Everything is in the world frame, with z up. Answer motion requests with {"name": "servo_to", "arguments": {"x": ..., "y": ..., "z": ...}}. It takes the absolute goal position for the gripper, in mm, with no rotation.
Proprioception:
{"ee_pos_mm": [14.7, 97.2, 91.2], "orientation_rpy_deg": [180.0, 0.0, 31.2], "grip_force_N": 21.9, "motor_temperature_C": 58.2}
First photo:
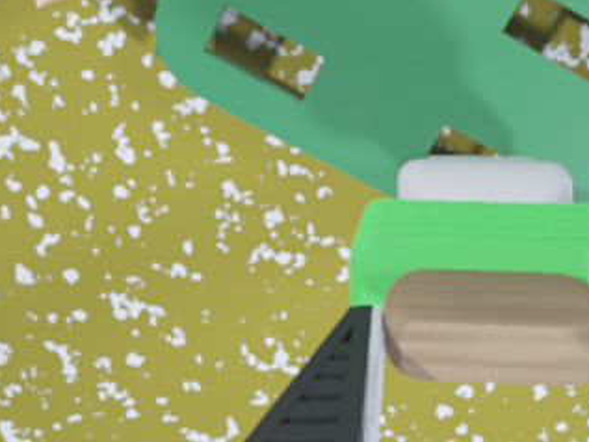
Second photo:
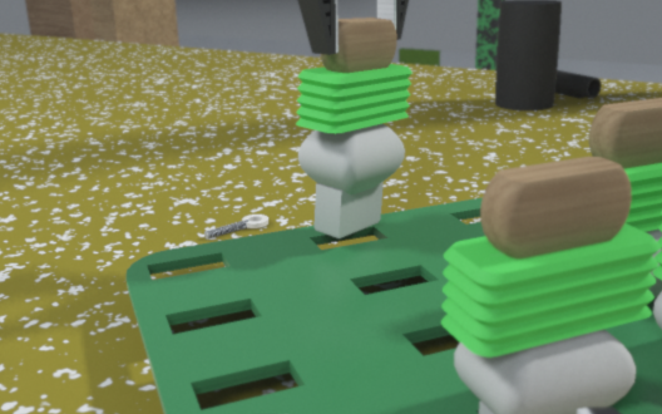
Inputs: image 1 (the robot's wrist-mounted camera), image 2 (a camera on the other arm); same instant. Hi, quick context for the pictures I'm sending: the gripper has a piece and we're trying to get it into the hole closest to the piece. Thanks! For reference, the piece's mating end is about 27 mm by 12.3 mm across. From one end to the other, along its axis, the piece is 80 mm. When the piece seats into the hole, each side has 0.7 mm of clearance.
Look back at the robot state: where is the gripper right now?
[14.7, 97.2, 91.2]
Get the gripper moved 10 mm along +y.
{"name": "servo_to", "arguments": {"x": 14.7, "y": 107.2, "z": 91.2}}
